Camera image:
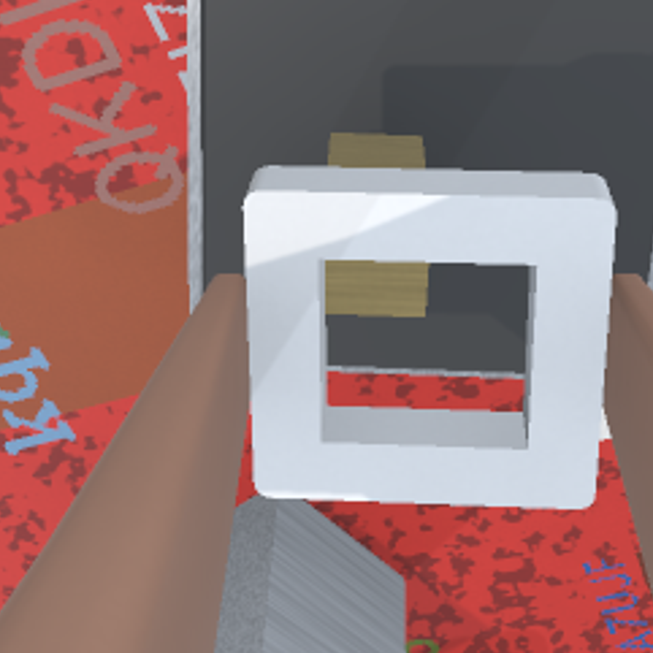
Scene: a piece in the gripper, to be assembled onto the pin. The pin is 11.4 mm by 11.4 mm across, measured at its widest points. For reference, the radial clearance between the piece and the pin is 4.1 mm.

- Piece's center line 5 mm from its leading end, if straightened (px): (428, 352)
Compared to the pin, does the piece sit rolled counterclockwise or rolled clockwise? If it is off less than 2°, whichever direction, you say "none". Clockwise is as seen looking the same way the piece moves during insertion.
Counterclockwise
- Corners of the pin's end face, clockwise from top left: (322, 217), (431, 222), (425, 317), (319, 313)
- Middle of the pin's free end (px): (374, 268)
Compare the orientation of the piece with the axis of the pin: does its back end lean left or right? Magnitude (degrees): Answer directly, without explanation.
3° left
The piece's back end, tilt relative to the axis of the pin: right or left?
Left
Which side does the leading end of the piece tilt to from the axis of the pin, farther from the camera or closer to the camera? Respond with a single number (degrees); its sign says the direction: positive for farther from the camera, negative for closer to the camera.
0
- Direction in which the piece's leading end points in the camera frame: [0.05, -0.31, 0.95]
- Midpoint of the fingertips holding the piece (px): (425, 331)
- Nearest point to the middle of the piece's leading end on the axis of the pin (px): (375, 318)
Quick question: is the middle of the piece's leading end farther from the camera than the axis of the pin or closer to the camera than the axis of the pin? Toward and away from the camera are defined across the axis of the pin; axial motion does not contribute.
Farther
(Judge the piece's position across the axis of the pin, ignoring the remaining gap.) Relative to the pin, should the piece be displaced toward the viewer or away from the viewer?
Toward the viewer
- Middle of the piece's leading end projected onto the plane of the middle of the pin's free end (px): (421, 272)
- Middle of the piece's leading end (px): (426, 323)
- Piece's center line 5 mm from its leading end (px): (425, 352)
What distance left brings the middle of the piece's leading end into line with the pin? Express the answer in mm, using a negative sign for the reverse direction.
4.9
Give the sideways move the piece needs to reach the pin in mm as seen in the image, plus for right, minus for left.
-4.9 mm
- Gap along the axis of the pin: 9.7 mm
